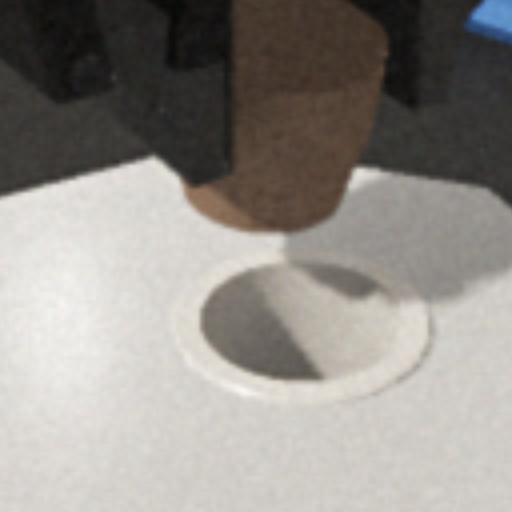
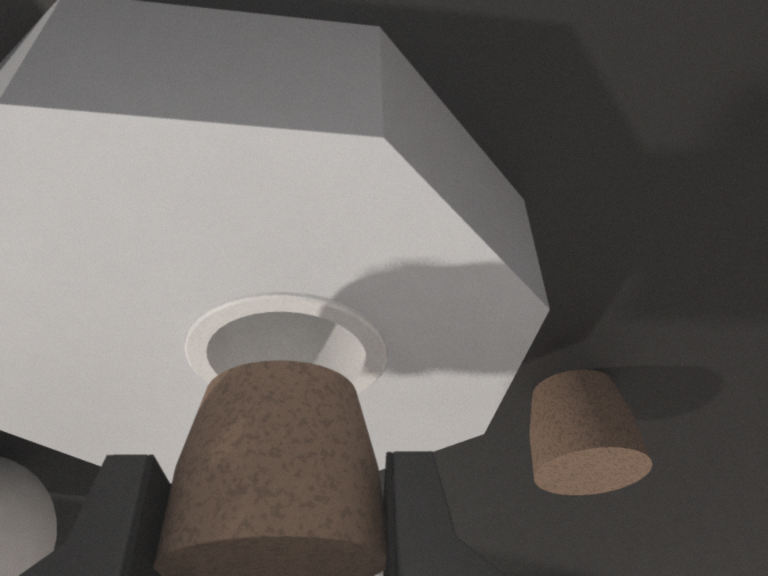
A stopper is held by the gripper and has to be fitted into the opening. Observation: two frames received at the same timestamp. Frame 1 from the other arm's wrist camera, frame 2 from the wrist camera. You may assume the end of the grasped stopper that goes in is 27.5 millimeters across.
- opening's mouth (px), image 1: (302, 319)
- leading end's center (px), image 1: (262, 187)
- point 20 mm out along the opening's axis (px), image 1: (306, 194)
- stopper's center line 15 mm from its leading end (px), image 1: (270, 93)
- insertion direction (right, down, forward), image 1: [-0.04, 0.84, 0.53]
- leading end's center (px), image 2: (282, 397)
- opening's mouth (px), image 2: (287, 359)
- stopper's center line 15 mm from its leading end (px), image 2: (277, 498)
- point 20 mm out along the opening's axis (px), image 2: (278, 467)
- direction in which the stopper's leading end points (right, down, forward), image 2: [-0.05, -0.81, 0.58]
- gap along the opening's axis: 14.3 mm
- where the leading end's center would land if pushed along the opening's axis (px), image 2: (289, 319)
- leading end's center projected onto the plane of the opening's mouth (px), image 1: (261, 274)

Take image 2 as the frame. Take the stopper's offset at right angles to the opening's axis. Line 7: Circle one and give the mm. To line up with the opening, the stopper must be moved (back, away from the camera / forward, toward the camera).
Back, away from the camera, 11.9 mm

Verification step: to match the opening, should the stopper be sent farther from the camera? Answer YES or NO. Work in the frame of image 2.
YES

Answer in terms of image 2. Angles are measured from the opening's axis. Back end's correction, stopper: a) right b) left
b

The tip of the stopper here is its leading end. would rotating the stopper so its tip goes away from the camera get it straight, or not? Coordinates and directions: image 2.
yes

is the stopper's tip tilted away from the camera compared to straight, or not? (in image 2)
no

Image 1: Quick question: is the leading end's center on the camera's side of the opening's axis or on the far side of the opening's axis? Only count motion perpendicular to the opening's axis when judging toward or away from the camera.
far side
